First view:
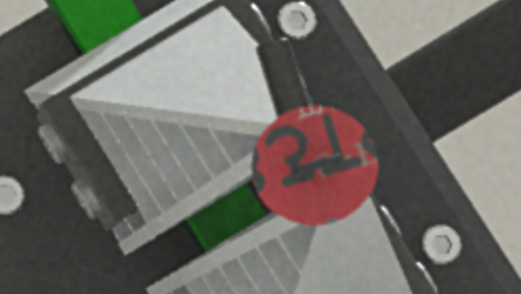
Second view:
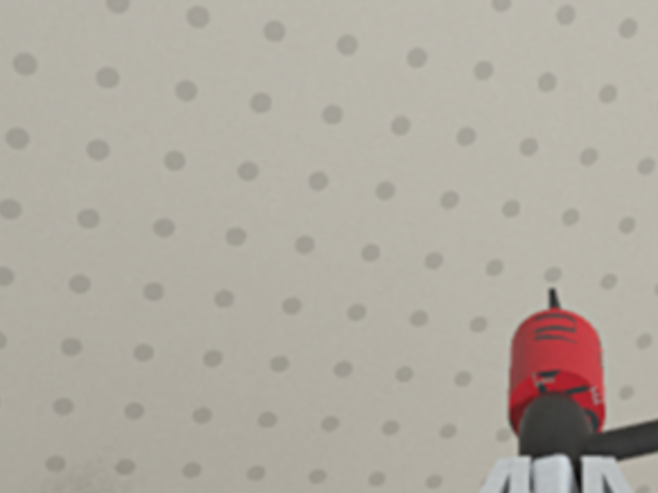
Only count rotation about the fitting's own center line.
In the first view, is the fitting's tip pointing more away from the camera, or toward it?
toward

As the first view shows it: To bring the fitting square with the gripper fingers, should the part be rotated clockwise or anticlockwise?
anticlockwise

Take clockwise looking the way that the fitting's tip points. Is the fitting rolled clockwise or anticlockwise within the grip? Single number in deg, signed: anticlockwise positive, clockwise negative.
15
